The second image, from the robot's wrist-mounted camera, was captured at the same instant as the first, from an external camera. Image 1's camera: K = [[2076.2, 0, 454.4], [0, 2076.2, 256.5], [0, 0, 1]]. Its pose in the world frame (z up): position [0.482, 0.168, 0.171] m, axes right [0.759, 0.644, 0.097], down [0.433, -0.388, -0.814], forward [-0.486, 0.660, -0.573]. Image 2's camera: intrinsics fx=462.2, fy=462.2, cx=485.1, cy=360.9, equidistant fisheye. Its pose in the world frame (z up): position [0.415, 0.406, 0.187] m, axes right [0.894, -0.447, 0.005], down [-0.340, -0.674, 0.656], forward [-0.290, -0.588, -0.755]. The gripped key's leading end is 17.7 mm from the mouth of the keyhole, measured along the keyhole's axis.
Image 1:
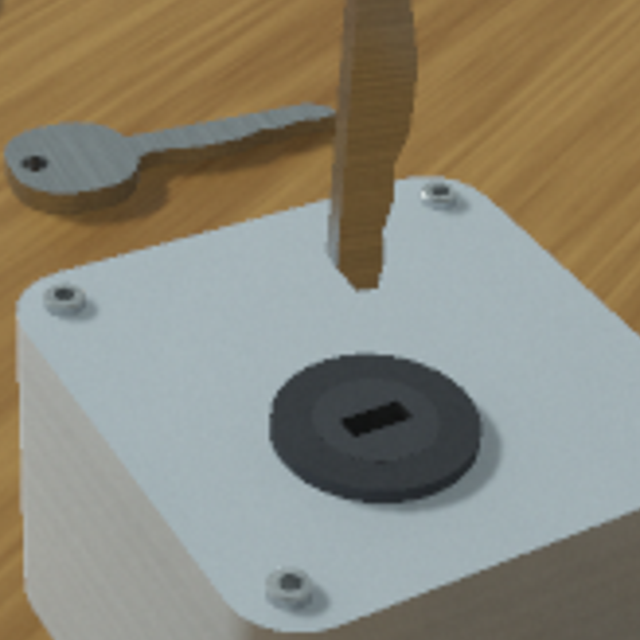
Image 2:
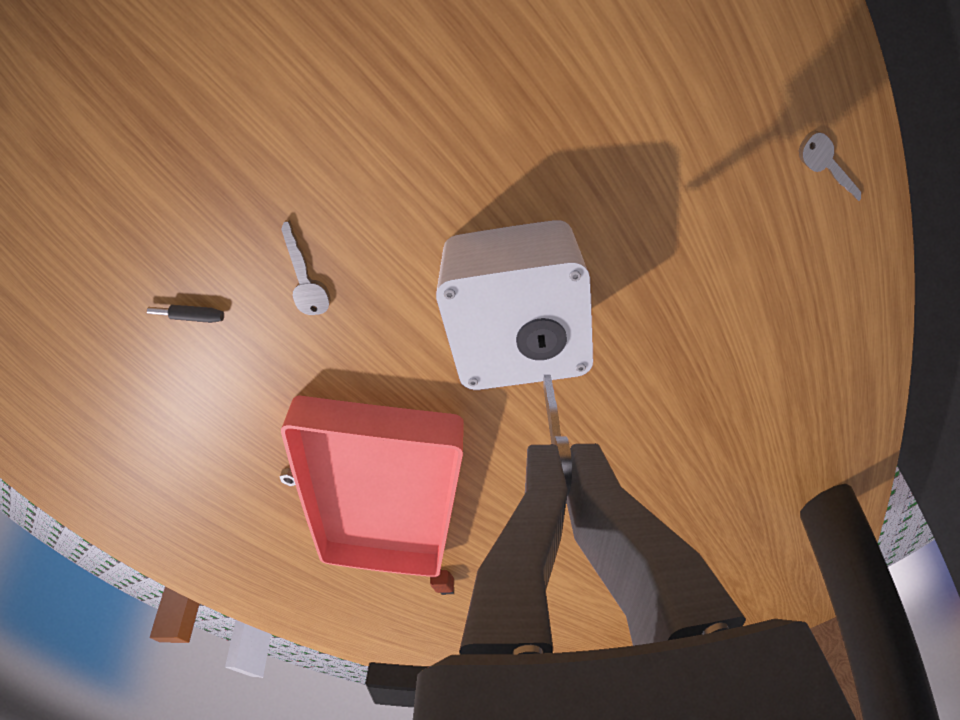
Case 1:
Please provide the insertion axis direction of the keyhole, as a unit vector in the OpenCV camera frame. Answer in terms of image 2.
[0.00, -0.66, 0.75]
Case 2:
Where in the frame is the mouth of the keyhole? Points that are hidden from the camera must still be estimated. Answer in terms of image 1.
(376, 419)
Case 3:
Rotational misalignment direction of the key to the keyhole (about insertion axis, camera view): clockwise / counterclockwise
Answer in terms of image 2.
clockwise
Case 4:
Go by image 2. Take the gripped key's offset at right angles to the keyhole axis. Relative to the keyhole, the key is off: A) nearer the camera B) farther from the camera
B
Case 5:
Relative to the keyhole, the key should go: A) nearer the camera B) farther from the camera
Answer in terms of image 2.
A
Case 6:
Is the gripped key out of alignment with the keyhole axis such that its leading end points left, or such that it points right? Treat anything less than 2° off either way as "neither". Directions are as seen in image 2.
neither
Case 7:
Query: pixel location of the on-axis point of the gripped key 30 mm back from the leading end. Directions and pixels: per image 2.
(556, 436)
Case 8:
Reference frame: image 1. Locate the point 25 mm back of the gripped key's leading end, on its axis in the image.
(383, 47)
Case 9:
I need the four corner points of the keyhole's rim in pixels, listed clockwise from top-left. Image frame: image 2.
(537, 335), (544, 334), (546, 347), (538, 348)
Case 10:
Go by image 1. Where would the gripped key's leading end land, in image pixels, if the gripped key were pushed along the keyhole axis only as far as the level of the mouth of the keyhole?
(349, 428)
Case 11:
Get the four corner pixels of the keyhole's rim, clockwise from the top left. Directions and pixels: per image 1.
(338, 420), (397, 400), (413, 418), (354, 438)
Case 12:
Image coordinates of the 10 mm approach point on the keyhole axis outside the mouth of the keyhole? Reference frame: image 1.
(384, 338)
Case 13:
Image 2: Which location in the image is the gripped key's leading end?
(546, 376)
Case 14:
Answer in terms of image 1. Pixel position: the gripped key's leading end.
(362, 281)
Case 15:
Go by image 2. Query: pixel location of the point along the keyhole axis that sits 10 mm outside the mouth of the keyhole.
(544, 357)
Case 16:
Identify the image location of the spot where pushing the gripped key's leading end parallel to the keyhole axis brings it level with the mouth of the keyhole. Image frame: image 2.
(542, 347)
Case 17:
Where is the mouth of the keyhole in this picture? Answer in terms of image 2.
(541, 341)
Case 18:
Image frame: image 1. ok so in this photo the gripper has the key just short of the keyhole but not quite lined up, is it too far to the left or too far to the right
too far to the left
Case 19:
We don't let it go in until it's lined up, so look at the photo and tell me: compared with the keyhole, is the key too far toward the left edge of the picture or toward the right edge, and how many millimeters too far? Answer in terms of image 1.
Toward the left edge, 2.5 mm
